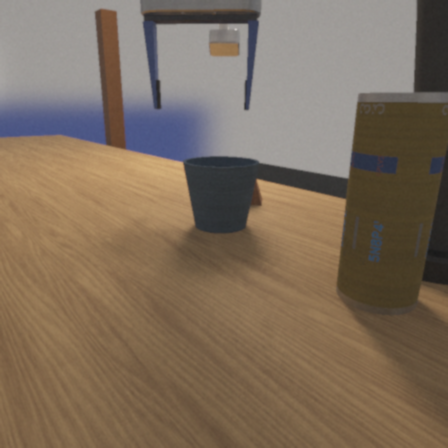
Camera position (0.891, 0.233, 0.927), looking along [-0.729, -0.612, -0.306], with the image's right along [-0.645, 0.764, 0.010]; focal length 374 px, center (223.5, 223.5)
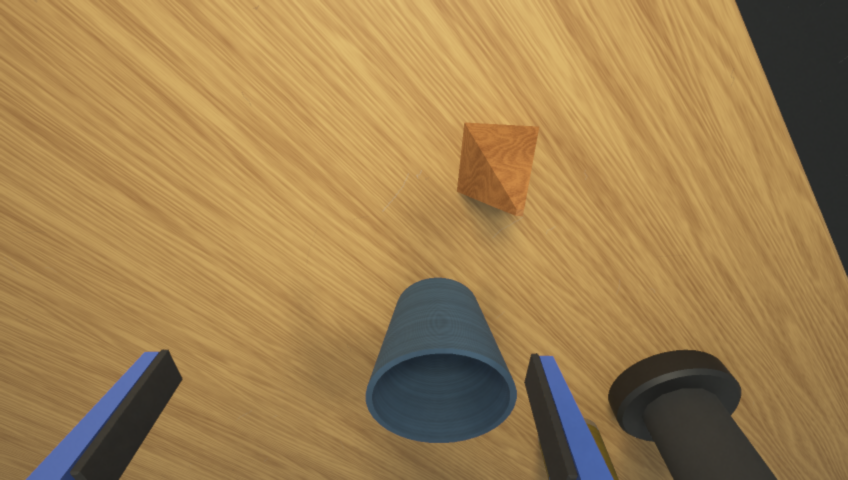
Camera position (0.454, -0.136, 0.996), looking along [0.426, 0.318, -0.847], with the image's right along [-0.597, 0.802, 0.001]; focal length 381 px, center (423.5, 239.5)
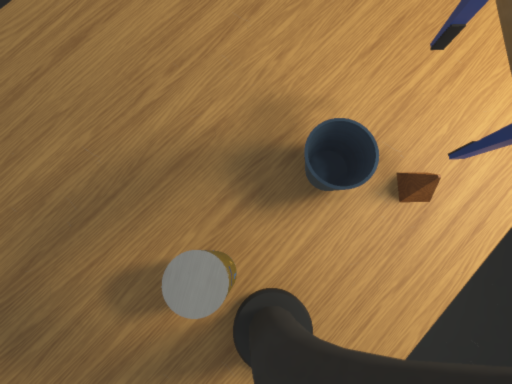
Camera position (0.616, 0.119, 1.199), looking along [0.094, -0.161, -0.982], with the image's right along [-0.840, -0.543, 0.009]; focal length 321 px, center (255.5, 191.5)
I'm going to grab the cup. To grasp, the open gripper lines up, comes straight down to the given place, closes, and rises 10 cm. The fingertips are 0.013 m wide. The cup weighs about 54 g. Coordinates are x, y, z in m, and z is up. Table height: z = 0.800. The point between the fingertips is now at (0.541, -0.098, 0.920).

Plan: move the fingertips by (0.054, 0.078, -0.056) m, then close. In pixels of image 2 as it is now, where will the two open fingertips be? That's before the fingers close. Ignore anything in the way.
(345, 391) and (535, 393)

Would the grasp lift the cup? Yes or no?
Yes

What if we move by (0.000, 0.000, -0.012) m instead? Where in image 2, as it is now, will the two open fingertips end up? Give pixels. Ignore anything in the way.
(196, 334) and (518, 338)

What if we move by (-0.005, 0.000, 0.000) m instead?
(182, 354) and (539, 357)
